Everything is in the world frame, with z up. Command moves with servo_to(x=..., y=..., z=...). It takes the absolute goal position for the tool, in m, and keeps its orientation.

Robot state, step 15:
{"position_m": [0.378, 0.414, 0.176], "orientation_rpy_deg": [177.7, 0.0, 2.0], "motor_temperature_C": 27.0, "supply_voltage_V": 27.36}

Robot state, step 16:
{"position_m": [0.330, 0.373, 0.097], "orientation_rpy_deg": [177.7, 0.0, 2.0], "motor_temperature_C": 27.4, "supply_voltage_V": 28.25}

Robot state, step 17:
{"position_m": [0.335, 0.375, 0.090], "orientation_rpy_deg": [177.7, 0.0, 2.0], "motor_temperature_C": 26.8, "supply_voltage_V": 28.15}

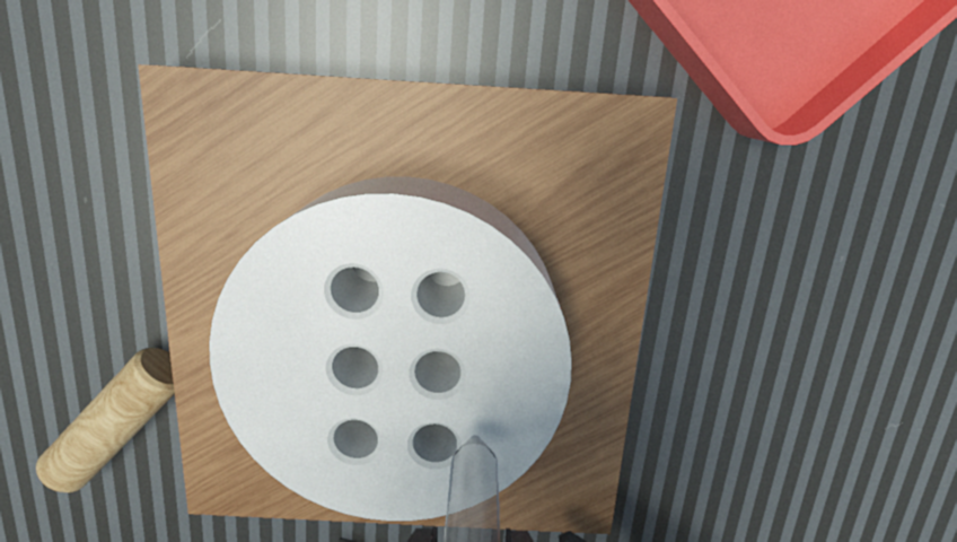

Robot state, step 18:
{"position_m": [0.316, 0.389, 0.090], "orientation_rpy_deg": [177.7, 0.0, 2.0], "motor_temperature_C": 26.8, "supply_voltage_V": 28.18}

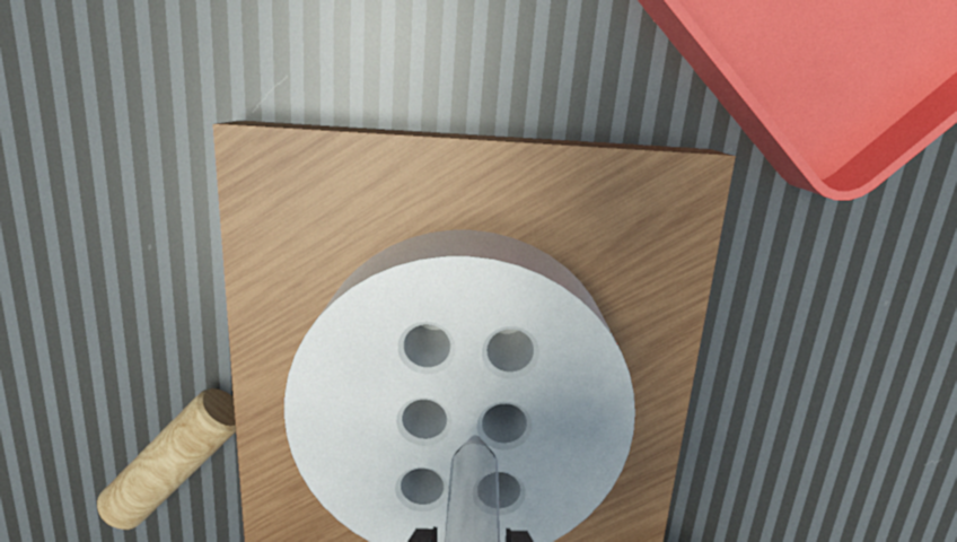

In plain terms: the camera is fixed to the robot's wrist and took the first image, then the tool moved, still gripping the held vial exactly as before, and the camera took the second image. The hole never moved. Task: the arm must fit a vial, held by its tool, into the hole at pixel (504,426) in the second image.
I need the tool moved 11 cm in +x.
servo_to(x=0.426, y=0.389, z=0.090)
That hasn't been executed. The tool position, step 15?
[0.378, 0.414, 0.176]
